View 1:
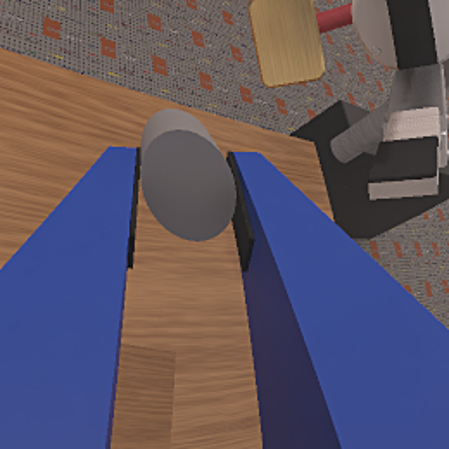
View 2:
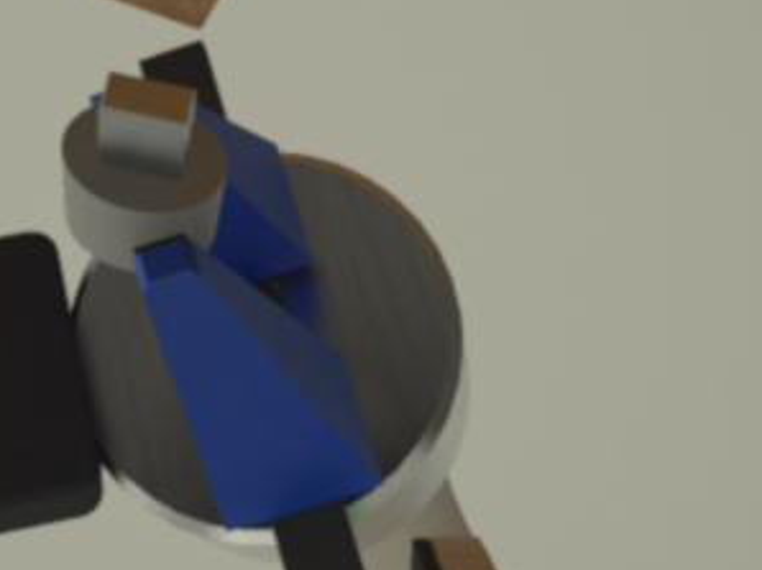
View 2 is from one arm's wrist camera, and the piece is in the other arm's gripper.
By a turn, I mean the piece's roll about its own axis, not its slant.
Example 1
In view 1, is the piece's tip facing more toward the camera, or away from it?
Away
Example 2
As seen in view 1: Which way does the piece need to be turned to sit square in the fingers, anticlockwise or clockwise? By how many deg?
27.6° clockwise
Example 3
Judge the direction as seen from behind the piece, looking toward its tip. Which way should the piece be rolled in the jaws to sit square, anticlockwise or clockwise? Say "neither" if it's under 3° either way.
Clockwise
